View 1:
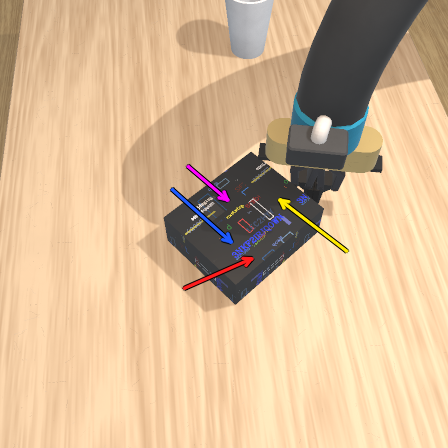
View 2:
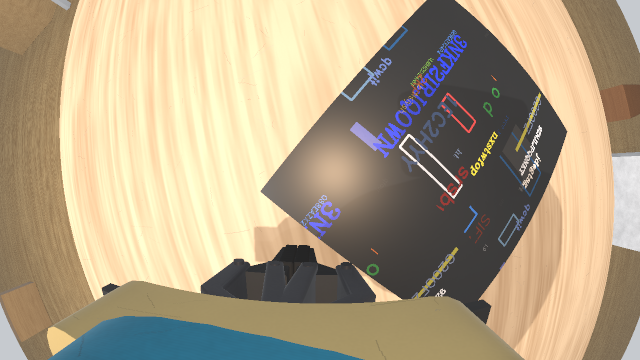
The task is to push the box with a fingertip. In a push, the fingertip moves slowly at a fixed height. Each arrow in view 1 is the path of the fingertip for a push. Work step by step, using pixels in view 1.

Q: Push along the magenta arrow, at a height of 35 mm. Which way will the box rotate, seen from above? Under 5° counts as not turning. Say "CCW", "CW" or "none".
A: Center of mass: (243, 224)
Path: (188, 166) to (227, 199)
Looking along the push, its line passes 4 mm left of the center of mass.
That leaves almost no lever to turn it.
Answer: none
